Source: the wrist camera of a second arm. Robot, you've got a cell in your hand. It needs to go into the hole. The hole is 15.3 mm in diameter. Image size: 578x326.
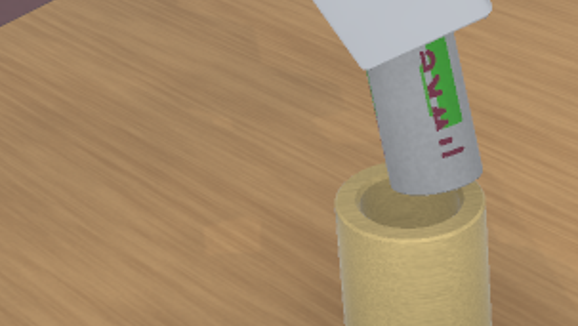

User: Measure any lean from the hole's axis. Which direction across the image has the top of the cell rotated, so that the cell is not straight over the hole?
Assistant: Left
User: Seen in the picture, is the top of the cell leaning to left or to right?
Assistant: left
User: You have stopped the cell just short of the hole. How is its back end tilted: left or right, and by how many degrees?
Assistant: Left, 8°
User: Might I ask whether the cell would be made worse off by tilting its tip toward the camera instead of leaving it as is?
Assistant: Yes
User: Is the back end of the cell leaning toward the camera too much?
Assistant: No
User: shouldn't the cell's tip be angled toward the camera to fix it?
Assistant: no
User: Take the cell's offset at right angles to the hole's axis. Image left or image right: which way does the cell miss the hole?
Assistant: Image right
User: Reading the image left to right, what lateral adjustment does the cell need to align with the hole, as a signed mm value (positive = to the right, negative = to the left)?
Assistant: -4.4 mm
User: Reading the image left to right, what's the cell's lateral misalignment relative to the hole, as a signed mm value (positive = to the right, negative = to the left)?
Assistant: +4.4 mm
